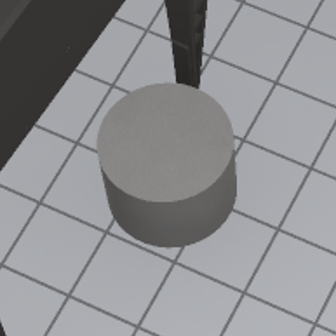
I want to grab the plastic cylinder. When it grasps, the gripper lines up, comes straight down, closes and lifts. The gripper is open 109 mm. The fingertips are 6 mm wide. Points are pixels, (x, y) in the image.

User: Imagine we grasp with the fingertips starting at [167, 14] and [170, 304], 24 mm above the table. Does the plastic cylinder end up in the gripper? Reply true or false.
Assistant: true
